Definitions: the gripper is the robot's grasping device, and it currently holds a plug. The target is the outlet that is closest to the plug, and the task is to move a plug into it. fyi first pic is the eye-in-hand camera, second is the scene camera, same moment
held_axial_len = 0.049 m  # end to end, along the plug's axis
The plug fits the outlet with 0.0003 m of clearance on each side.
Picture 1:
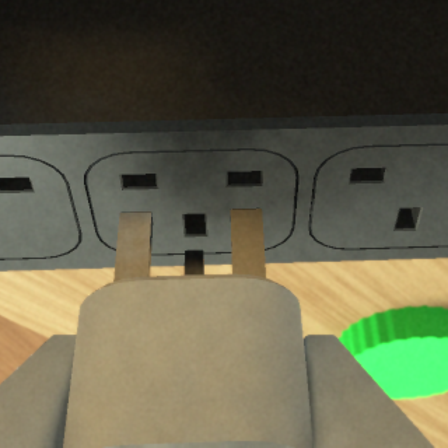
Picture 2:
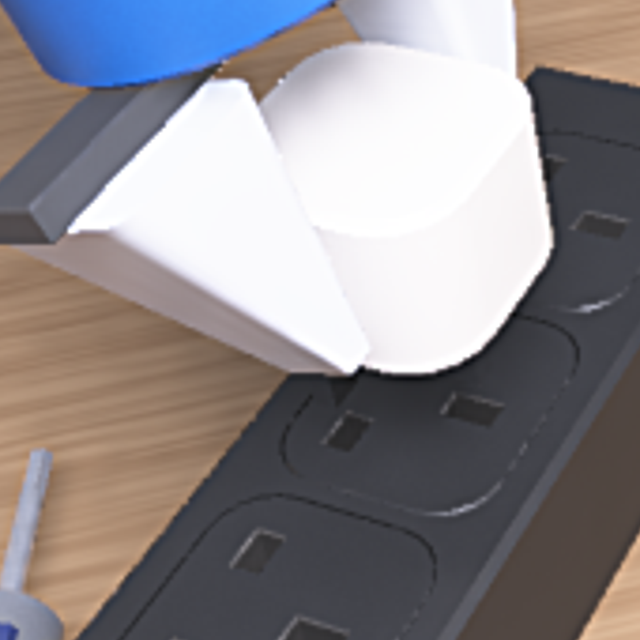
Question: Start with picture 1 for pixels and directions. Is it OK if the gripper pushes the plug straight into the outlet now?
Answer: Yes. It's lined up and straight, so slide it straight in.
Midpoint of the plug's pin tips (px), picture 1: (193, 239)
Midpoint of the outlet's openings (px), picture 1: (193, 206)
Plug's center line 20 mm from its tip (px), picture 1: (192, 331)
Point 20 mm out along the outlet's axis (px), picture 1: (192, 291)
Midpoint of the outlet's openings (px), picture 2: (432, 398)
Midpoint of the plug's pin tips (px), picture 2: (423, 362)
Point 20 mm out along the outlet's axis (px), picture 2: (412, 310)
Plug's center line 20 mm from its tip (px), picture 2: (402, 270)
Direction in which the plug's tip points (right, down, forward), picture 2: [0.06, 0.79, 0.62]
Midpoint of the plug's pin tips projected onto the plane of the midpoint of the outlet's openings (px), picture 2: (431, 398)
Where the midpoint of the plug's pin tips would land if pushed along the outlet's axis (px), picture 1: (193, 206)
